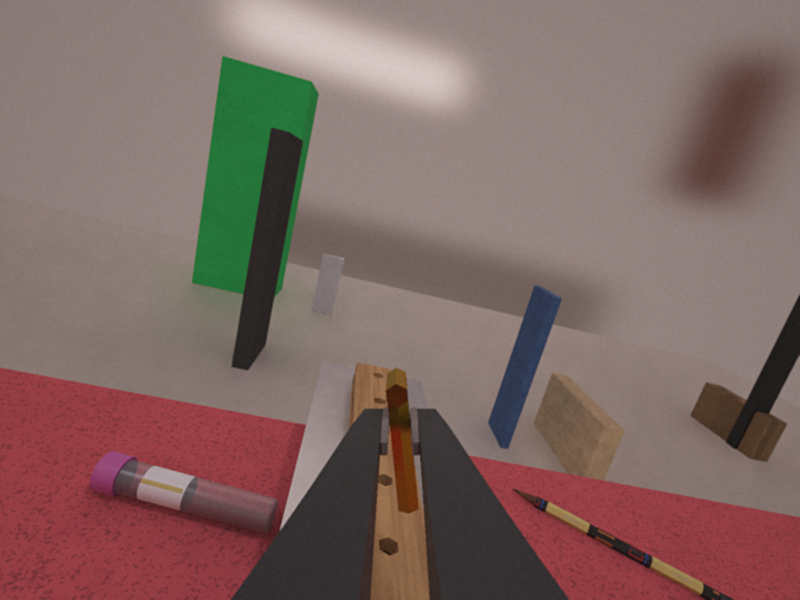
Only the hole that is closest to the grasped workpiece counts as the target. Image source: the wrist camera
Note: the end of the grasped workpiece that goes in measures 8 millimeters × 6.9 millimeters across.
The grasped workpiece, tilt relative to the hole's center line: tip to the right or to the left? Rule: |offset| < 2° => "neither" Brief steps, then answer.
Tip at (408, 507)
30 mm back along its center line: (400, 424)
If it were straight, that would be at (431, 431)
The difference has a component of 32.4 px to the left
At about 3.06 px/mm, that's 32.4 / 3.06 = 10.6 mm
Its upper end leans asin(10.6 / 30) = 21° that way, so its tip points to the right
=> Right

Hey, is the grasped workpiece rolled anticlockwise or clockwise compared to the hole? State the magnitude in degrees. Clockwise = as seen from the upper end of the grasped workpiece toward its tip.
5° clockwise

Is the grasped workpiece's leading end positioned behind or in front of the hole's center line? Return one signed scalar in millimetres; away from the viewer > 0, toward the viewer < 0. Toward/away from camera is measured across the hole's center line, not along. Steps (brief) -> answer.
Tip at (408, 507), hole at (388, 546)
Gap along the axis ≈ 21.1 mm
Pushed straight in, it lands at (393, 556)
Its miss has a component of 7.9 px toward the viewer
Scale that way ≈ 2.21 px/mm
Offset = 7.9 / 2.21 = 3.6 mm
=> -3.6

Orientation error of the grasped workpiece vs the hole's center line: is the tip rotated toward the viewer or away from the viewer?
Toward
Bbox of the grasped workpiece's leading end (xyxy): [399, 501, 417, 513]
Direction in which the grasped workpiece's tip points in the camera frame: [0.10, 0.99, 0.12]
